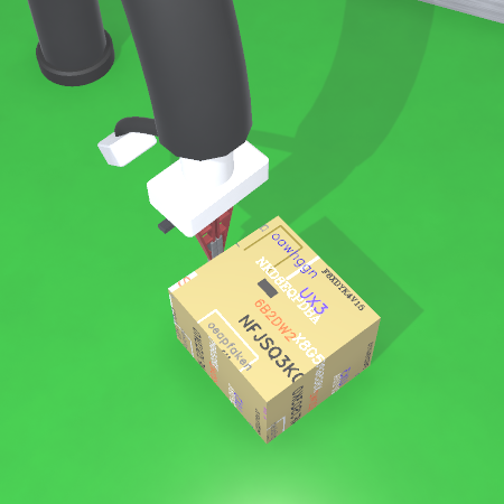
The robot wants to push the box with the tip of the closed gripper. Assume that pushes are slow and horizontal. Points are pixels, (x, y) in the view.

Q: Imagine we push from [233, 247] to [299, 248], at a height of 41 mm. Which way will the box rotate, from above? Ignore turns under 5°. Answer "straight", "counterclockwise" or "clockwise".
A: clockwise
